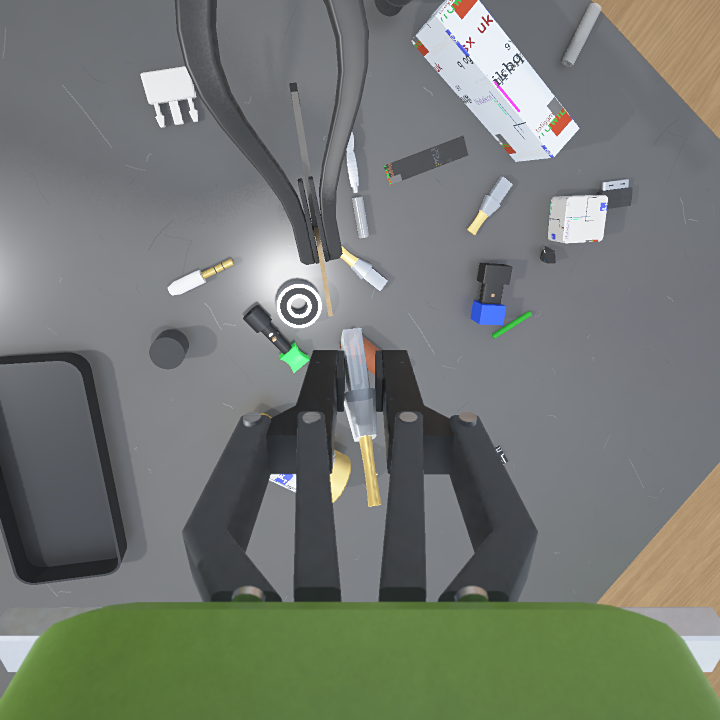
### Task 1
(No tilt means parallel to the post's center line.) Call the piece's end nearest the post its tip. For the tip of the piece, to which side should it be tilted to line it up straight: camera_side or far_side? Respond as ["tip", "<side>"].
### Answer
["tip", "camera_side"]
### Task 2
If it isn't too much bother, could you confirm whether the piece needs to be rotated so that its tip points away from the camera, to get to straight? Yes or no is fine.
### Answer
No
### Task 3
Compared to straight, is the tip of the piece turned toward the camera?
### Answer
No
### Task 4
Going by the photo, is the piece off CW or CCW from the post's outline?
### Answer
It's off 6° CW.
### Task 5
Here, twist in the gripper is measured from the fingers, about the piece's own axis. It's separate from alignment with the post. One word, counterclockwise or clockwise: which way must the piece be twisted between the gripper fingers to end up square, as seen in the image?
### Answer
counterclockwise
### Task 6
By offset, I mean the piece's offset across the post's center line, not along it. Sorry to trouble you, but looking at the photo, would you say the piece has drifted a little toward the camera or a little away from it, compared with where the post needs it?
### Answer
toward
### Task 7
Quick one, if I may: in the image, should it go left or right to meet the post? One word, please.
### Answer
left
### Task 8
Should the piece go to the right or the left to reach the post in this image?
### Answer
The left
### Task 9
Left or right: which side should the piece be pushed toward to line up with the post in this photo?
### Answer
left
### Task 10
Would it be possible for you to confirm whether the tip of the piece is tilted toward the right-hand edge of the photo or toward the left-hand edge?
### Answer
It is tilted toward the right-hand edge.
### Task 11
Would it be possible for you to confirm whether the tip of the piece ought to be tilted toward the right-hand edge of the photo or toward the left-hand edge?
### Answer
It ought to be tilted toward the left-hand edge.
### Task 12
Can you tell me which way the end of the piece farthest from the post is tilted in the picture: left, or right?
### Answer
Left
